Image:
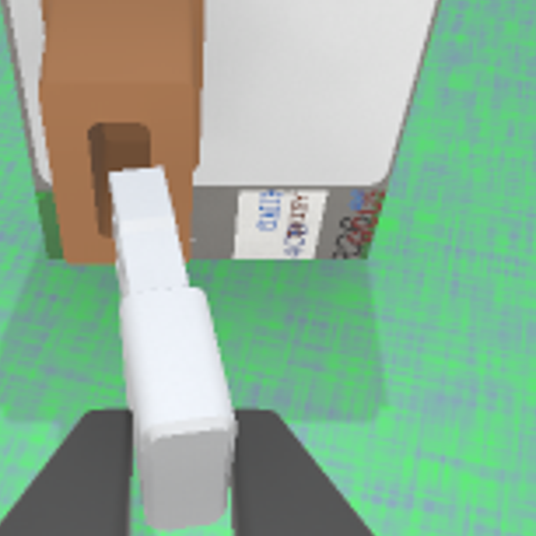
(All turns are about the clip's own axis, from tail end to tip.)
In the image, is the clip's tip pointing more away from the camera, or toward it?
away
